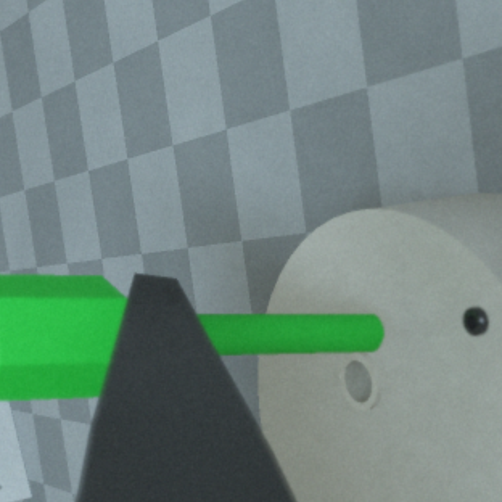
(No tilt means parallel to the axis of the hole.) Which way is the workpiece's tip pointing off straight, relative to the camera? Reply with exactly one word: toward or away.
away
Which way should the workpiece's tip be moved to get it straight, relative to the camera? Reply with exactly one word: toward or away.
toward
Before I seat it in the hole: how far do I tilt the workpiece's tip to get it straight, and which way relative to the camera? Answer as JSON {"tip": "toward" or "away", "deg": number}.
{"tip": "toward", "deg": 2.4}
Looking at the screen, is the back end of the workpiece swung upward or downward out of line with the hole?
upward
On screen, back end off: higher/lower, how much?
Higher, 8.8°
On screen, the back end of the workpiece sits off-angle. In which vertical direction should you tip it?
Down
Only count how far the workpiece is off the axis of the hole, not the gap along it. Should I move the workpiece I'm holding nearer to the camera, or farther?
I should move it farther.
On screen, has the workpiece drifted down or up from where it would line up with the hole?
Up
